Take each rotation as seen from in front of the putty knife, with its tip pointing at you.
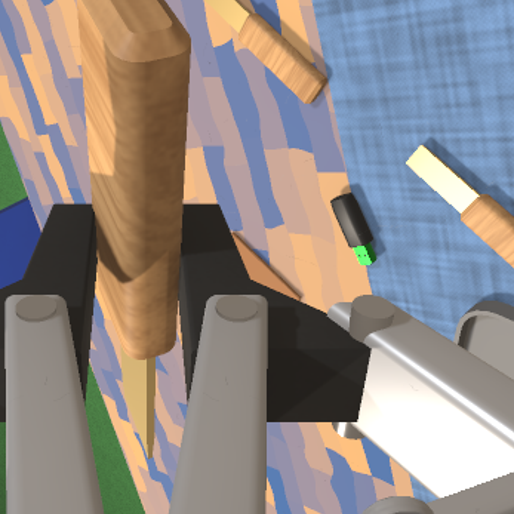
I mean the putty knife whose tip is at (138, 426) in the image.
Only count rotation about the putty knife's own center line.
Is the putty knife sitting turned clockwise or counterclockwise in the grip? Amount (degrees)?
Clockwise, 19.2 degrees
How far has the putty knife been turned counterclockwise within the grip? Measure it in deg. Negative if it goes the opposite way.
-19.2
